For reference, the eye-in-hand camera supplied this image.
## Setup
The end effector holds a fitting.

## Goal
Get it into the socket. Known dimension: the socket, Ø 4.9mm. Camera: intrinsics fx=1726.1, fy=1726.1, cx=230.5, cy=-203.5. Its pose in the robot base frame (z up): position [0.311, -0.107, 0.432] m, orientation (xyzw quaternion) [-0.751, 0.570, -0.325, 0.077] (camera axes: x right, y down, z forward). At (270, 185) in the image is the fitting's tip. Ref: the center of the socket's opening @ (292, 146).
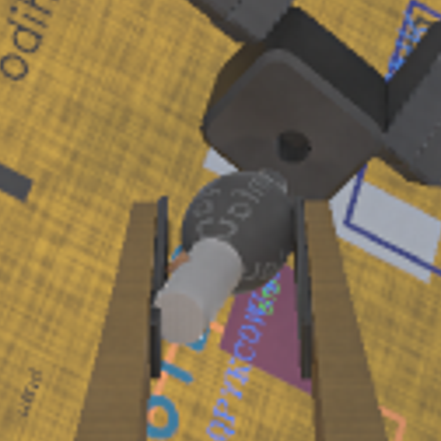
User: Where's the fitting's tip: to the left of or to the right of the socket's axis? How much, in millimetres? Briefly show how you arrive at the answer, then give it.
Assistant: Tip at (270, 185), socket at (292, 146)
Gap along the axis ≈ 10.7 mm
Pushed straight in, it lands at (279, 146)
Its miss has a component of 12.7 px left
Scale that way ≈ 7.49 px/mm
Offset = 12.7 / 7.49 = 1.7 mm
Answer: left, 1.7 mm
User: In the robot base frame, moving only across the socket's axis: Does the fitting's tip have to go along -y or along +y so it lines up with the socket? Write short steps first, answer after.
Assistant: Move right ≈ 1.7 mm, along [-0.09, -0.94, 0.34]
Move to the far side ≈ -0.4 mm, along [-0.61, -0.22, -0.76]
y: 1.7 × -0.94 + -0.4 × -0.22 = -1.5 mm
Answer: -y
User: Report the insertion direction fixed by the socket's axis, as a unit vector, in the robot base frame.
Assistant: [0.79, -0.27, -0.55]
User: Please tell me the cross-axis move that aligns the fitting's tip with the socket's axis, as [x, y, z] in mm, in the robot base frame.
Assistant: [0.1, -1.5, 0.9]
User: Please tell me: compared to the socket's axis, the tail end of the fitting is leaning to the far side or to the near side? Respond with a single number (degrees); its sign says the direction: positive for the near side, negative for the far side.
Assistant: 3
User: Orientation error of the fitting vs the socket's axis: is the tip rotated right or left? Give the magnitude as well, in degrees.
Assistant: right, 10 degrees
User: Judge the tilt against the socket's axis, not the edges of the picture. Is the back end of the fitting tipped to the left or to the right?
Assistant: left
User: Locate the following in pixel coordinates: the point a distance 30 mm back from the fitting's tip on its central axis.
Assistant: (197, 290)
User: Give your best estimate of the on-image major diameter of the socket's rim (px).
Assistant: 37 px
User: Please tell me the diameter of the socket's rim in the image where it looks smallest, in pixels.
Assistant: 33 px
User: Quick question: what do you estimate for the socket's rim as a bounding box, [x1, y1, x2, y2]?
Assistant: [274, 130, 310, 163]
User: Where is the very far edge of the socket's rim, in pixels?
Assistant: (288, 162)
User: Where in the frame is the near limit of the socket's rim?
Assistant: (296, 130)
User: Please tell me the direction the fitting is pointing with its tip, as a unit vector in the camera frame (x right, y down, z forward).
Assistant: [0.29, -0.18, 0.94]
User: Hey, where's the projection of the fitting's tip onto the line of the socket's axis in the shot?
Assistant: (283, 186)
